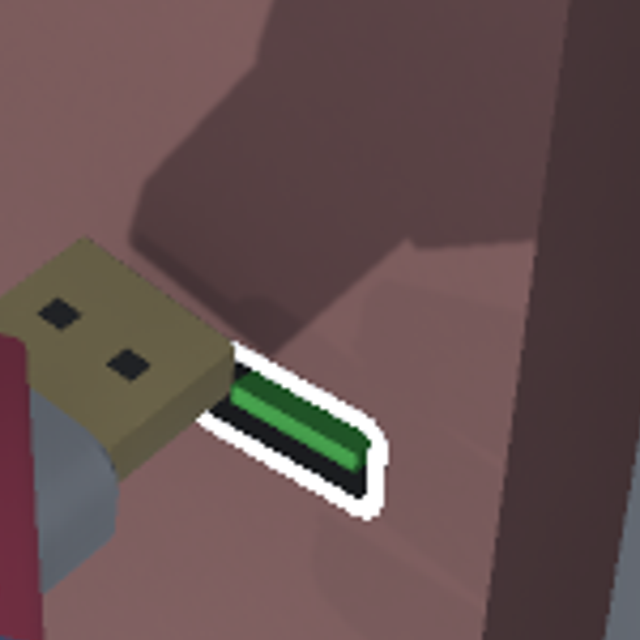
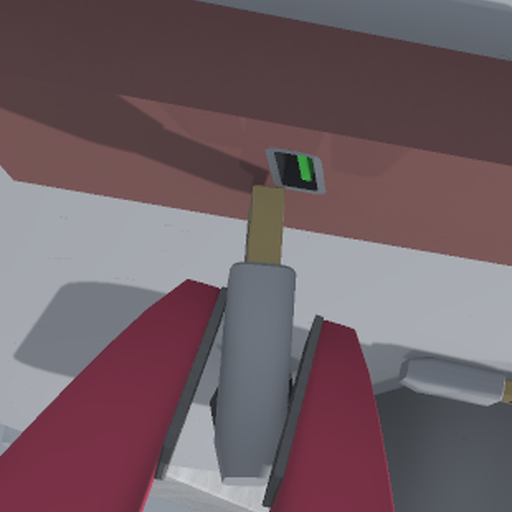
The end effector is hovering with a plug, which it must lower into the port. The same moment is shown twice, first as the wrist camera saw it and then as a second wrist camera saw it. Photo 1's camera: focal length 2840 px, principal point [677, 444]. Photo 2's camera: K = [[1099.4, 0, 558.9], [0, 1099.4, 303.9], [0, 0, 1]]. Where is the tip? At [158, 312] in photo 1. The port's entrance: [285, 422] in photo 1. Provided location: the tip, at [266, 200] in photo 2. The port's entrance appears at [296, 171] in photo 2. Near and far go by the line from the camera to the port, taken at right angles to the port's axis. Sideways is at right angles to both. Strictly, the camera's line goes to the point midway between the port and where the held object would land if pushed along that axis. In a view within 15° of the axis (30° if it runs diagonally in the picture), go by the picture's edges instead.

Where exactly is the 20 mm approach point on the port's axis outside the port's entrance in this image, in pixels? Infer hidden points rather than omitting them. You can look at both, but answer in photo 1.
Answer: [45, 586]
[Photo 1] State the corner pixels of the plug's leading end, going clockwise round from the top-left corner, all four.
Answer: [84, 232], [239, 344], [232, 393], [80, 282]
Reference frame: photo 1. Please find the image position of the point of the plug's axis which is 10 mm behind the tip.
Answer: [39, 405]
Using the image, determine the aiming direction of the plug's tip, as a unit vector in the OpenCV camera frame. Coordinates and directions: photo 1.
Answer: [0.57, -0.55, 0.61]
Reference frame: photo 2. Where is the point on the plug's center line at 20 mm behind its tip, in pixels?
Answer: [256, 332]
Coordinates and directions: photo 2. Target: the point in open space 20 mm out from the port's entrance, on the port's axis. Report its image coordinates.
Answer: [267, 307]
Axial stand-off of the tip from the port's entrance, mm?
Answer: 2.0 mm
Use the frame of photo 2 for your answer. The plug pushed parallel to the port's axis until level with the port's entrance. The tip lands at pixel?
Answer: [269, 187]
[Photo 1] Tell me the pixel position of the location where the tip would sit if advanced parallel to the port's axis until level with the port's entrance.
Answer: [181, 299]
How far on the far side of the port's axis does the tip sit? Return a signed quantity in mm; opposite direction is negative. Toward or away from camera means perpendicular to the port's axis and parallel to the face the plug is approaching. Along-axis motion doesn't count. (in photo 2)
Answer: +9.0
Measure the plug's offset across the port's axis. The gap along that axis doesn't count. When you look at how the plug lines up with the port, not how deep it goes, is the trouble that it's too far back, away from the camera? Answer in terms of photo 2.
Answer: Yes
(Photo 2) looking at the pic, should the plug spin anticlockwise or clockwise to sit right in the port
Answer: anticlockwise
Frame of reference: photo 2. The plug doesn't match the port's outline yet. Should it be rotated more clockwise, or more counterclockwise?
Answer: It should be rotated more counterclockwise.
